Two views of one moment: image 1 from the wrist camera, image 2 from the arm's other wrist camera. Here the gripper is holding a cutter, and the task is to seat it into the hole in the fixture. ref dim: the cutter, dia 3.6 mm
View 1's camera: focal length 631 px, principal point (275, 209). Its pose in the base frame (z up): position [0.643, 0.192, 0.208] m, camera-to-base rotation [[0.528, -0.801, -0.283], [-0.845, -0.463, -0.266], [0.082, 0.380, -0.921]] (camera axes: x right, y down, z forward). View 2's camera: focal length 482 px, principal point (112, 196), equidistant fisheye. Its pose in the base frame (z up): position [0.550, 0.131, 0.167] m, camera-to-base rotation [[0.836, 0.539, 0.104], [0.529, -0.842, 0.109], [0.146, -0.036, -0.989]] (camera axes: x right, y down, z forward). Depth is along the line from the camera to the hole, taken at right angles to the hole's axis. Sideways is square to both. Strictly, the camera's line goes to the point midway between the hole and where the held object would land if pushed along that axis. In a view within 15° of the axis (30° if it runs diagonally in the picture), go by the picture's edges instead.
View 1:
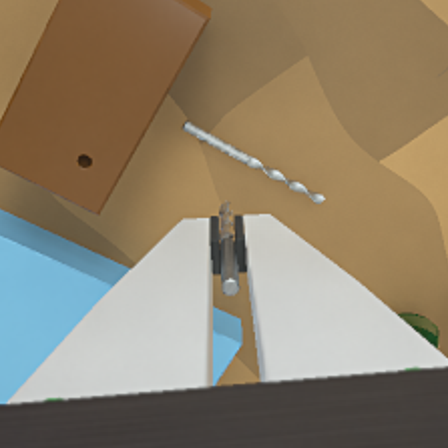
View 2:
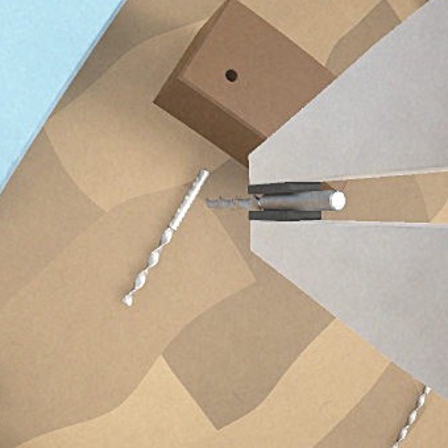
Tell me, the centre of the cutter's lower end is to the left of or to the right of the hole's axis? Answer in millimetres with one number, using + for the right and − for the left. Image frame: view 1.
40.8
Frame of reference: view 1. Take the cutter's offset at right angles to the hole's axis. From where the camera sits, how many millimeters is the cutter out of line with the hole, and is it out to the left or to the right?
40.8 mm, to the right
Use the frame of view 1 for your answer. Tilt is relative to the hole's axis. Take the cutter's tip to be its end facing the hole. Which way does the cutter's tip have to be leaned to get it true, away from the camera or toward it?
Toward
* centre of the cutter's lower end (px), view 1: (225, 205)
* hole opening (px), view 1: (84, 161)
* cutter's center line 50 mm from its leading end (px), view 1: (230, 278)
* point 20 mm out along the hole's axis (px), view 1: (68, 186)
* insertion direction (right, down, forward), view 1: [-0.08, -0.38, 0.92]
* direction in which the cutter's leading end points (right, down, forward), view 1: [-0.09, -0.31, 0.95]
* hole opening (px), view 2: (231, 75)
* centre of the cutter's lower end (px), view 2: (208, 203)
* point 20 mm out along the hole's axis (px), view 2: (259, 55)
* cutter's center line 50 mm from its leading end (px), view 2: (321, 200)
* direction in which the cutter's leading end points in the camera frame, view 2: [-0.22, 0.02, 0.98]
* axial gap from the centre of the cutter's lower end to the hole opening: 8.3 mm
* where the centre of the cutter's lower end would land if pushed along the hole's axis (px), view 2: (199, 204)
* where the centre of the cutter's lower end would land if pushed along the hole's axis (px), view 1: (225, 194)
